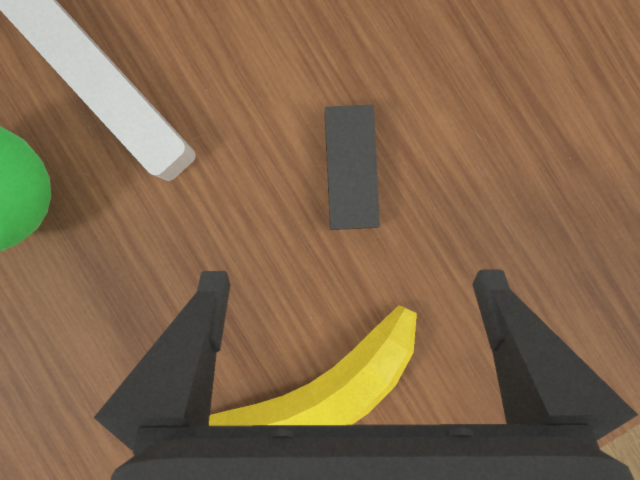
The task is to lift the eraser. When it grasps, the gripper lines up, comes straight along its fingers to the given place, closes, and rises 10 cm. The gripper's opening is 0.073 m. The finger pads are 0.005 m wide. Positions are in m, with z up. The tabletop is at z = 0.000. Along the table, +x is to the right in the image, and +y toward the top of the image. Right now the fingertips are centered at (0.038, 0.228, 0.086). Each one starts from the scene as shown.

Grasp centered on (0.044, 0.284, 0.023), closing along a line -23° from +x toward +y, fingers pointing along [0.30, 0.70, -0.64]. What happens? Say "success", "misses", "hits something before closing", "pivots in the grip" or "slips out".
misses

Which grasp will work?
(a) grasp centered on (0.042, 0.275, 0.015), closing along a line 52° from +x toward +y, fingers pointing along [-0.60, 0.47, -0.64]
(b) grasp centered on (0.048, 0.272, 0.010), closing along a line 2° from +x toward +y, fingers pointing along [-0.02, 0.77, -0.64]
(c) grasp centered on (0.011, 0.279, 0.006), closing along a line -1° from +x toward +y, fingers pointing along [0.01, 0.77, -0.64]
(b)

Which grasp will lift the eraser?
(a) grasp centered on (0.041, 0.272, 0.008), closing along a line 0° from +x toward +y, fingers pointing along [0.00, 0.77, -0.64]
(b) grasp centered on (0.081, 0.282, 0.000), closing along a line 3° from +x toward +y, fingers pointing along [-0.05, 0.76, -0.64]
(a)

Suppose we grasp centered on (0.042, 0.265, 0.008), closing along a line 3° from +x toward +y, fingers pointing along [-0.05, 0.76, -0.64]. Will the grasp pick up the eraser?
Yes

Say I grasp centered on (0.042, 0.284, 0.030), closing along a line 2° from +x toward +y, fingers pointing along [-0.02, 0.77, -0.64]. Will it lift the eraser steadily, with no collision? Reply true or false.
false
